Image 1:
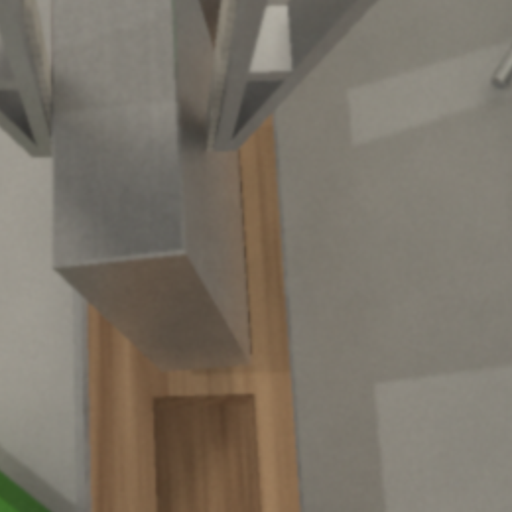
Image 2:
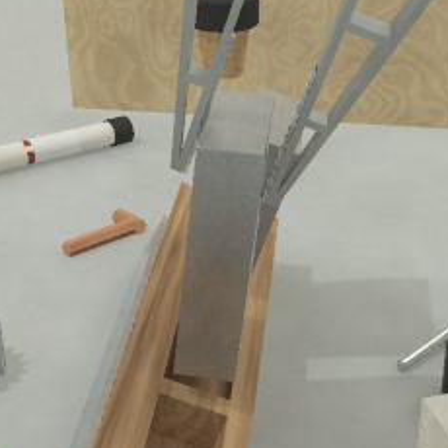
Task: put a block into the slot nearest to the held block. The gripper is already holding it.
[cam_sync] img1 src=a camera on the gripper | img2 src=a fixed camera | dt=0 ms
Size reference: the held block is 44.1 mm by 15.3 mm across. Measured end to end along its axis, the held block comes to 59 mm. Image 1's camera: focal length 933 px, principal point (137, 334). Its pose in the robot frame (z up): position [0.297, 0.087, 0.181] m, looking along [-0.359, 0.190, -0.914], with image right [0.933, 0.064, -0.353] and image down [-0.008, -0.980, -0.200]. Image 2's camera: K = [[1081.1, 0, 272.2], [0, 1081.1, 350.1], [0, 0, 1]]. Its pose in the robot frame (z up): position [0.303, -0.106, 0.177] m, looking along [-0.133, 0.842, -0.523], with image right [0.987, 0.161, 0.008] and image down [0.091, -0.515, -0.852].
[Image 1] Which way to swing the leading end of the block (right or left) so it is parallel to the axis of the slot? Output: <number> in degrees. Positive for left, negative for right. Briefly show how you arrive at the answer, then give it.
Leading end at (200, 246)
50 mm back along its center line: (131, 116)
If it were straight, that would be at (222, 117)
The difference has a component of 90.3 px left
At about 8.03 px/mm, that's 90.3 / 8.03 = 11.2 mm
Its back end leans asin(11.2 / 50) = 13° that way, so its leading end points right
Final answer: 13
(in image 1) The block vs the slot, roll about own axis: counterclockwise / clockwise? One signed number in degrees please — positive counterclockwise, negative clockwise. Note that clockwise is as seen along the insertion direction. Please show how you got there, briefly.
Across its leading end, its midline runs from (158, 250) to (243, 241)
Matched to the slot, that would run from (158, 250) to (243, 241)
So it's rolled about 0°
Final answer: 0
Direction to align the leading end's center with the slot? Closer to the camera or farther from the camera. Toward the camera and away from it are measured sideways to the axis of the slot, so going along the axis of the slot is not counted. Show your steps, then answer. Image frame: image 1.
Image 1: leading end at (200, 246), slot at (195, 231)
Image 2: leading end at (212, 334), slot at (207, 341)
Let g be the gap along the axis, d the offset away from image 1's camera, and s the offset to the right in image 1
s ≈ 1.3 mm
In image 1 it looks -2.5 mm out along the axis: 0.34 g + 0.94 d - 0.01 s = -2.5
In image 2 it looks 2.1 mm out along the axis: 0.85 g + 0.52 d - 0.06 s = 2.1
Solving: g = 5.4 mm, d = -4.6 mm
Final answer: farther
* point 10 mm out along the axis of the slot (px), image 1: (198, 211)
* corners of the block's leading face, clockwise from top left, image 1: (154, 137), (236, 126), (251, 365), (162, 372)
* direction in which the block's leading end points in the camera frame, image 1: [0.24, 0.24, 0.94]
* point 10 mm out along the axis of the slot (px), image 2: (219, 311)
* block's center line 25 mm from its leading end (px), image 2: (223, 249)
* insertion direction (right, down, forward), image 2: [-0.35, 0.79, 0.51]
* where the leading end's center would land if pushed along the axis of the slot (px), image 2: (206, 350)
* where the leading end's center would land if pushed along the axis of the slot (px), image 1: (198, 255)
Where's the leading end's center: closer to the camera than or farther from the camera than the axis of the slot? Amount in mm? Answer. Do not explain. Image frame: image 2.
4.6 mm closer
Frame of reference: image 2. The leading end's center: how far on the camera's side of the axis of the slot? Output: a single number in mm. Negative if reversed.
4.6
